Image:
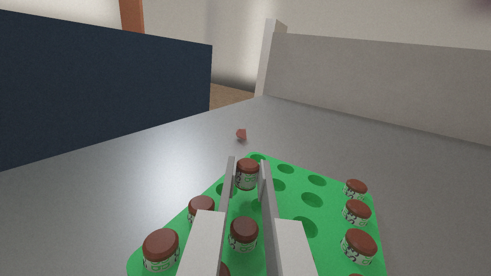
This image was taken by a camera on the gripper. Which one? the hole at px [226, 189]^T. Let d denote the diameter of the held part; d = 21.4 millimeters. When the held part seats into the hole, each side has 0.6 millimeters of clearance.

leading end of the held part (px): (244, 185)
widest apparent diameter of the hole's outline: 22 px
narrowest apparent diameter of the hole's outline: 15 px
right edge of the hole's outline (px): (237, 191)
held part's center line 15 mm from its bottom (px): (246, 172)
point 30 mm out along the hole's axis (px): (229, 164)
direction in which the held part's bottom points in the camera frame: [-0.13, 0.90, 0.41]
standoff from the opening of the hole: 13.4 mm
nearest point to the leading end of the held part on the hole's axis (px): (227, 178)
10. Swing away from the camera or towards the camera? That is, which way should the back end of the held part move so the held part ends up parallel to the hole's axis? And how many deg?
0 deg
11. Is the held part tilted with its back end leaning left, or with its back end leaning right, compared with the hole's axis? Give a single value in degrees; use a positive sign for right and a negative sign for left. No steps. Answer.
0
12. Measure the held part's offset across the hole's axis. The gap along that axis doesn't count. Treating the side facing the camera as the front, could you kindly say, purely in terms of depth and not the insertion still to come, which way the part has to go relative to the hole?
Toward the back
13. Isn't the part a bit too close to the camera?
Yes
